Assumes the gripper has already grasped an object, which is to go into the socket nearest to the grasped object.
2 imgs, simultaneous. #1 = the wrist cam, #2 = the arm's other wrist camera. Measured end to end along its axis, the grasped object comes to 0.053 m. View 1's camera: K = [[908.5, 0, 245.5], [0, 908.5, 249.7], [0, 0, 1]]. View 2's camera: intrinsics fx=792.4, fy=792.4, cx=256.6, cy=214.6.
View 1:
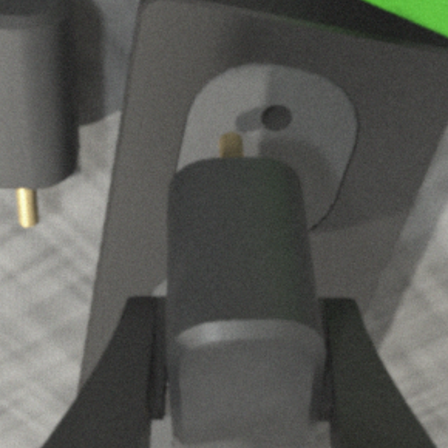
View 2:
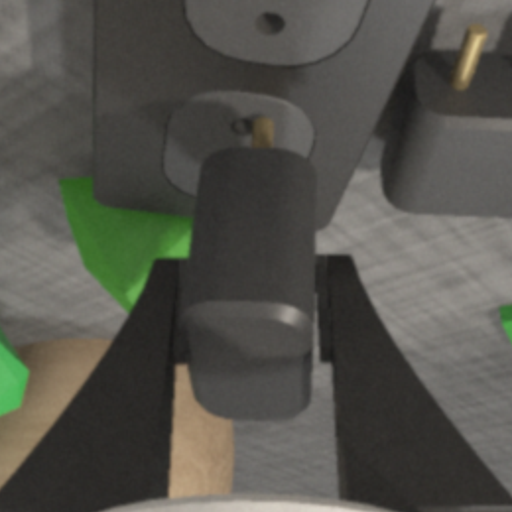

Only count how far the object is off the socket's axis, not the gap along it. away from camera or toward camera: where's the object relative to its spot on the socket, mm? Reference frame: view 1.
away from camera, 2.3 mm
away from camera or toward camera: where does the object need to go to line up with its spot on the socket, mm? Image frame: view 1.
toward camera, 2.3 mm
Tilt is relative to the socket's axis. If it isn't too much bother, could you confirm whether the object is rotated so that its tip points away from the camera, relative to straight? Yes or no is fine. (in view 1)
No
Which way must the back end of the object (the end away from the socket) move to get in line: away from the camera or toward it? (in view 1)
Toward it
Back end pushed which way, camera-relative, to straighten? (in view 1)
Toward the camera.
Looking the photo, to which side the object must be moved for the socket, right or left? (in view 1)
Right
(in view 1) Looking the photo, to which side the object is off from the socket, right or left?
Left
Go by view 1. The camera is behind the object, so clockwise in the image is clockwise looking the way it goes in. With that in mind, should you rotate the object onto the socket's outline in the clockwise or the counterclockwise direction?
Rotate it in the clockwise direction.
